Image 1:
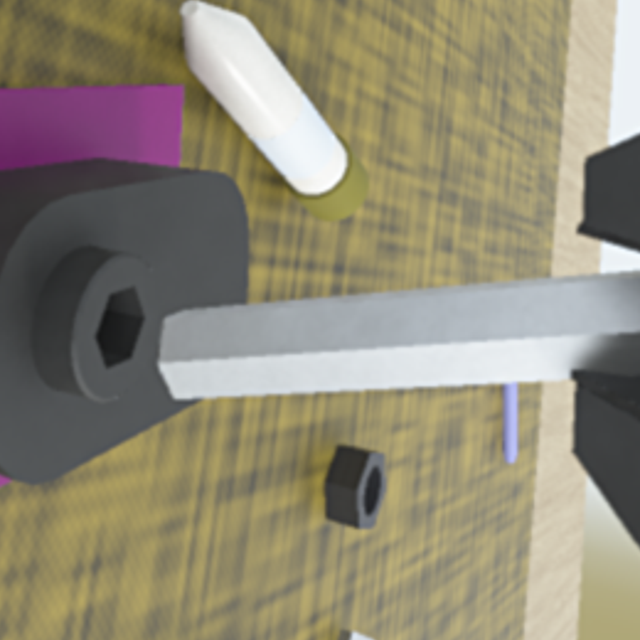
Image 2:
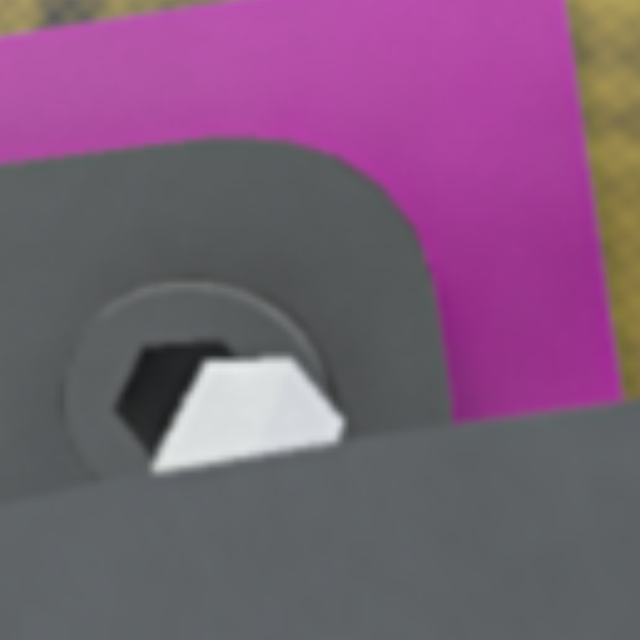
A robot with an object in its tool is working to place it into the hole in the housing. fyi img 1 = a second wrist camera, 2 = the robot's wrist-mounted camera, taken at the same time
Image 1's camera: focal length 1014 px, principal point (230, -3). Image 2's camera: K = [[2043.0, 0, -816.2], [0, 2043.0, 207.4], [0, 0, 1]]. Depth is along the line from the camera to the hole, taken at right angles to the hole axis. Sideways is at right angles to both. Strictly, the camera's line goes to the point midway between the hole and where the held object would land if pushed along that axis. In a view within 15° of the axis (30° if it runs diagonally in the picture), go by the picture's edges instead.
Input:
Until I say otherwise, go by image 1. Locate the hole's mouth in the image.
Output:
(120, 326)
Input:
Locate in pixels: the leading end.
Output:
(175, 353)
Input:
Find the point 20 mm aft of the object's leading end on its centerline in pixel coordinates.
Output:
(361, 340)
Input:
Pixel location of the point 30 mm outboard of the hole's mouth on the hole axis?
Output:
(374, 383)
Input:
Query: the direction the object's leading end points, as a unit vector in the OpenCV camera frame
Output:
[-0.89, 0.20, 0.40]
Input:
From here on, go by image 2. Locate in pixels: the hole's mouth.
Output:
(190, 404)
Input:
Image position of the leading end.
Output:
(258, 420)
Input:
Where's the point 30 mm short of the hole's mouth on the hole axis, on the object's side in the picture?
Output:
(137, 468)
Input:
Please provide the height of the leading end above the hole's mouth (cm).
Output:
1.02
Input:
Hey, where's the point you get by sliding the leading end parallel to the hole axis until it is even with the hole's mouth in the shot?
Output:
(268, 400)
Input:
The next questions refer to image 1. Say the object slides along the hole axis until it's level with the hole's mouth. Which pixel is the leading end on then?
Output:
(95, 335)
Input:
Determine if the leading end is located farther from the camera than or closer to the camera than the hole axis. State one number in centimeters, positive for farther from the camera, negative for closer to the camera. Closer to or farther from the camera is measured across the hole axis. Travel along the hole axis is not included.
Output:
-0.43
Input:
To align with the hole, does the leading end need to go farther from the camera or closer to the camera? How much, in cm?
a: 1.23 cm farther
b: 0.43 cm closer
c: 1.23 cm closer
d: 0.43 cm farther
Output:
d
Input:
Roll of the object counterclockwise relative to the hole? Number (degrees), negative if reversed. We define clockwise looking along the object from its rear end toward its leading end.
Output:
-2
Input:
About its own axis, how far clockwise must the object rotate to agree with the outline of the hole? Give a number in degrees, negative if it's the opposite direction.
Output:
-2
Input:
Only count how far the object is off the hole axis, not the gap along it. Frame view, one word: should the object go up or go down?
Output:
up
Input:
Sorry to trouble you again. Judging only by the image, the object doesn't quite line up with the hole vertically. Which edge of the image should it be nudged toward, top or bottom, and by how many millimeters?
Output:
Top, 1.4 mm
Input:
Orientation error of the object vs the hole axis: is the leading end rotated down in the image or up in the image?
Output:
down
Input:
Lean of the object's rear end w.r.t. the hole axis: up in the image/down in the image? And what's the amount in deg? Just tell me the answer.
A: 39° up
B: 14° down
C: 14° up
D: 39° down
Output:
C
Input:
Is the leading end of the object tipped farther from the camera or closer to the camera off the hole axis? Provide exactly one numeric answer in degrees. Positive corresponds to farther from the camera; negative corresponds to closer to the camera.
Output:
-1
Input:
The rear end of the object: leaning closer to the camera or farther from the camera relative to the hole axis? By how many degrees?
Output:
1° farther
